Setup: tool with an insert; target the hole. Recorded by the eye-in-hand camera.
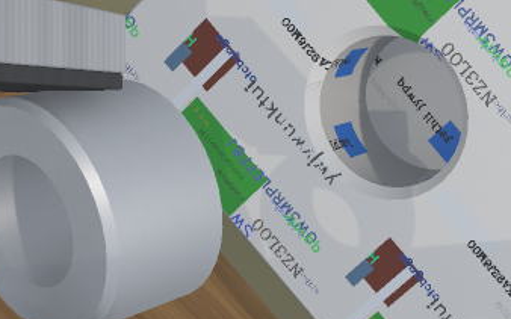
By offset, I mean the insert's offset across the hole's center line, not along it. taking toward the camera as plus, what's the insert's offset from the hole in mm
-1 mm
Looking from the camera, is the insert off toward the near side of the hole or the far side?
Far side
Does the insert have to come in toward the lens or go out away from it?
in
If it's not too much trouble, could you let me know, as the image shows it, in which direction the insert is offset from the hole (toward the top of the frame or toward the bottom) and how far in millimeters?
Toward the bottom of the frame, 1 mm
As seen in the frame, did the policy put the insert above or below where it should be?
Below
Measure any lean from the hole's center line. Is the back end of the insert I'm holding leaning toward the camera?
No.
